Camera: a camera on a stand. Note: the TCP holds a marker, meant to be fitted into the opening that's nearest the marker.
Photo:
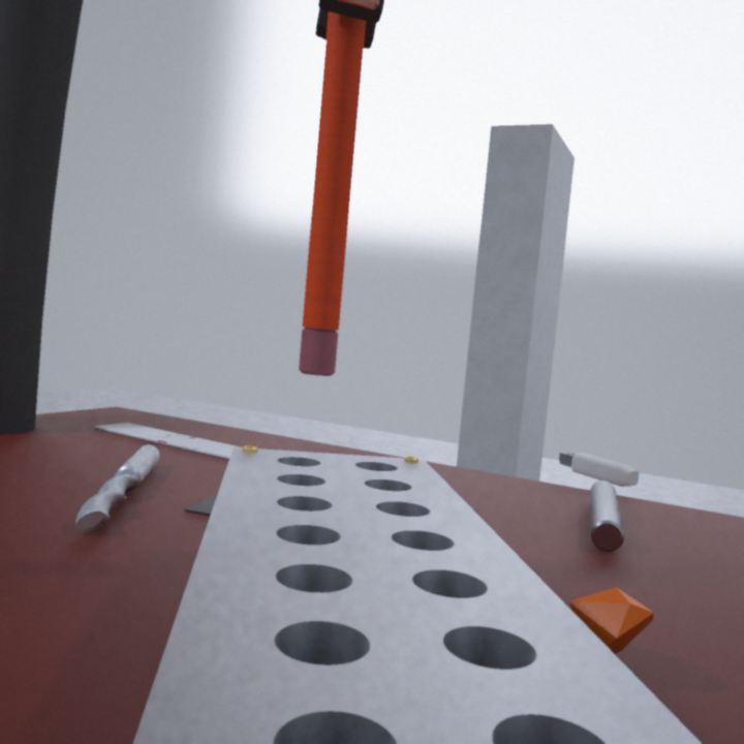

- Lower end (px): [316, 374]
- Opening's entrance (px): [299, 461]
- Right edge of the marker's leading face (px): [331, 375]
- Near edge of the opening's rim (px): [298, 466]
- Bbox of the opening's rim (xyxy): [277, 456, 320, 466]
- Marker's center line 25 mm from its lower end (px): [323, 292]
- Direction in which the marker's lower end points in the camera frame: [-0.09, 0.99, 0.07]
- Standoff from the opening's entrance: 27.2 mm
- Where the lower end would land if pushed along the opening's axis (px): [309, 461]
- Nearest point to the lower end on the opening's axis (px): [306, 373]

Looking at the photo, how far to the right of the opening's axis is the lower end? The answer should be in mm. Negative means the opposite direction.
3.1

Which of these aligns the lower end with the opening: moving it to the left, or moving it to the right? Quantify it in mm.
3.1 mm left
